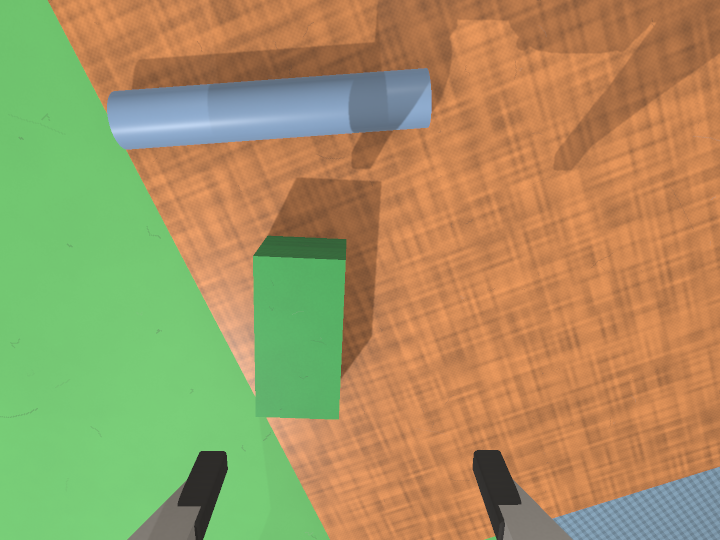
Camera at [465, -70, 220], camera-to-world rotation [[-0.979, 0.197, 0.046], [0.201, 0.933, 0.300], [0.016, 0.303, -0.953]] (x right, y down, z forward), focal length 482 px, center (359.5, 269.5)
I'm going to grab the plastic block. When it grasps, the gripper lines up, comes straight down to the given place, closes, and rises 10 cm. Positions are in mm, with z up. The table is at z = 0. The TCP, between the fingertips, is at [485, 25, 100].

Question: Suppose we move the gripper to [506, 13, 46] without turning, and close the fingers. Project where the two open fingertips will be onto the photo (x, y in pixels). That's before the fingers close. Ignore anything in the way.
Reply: [203, 349] and [386, 350]

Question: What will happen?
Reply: The fingers miss it, and close on air.

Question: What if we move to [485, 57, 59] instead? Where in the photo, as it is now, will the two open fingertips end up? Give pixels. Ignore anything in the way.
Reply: [275, 454] and [458, 454]

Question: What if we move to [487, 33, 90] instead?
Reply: [238, 458] and [464, 457]
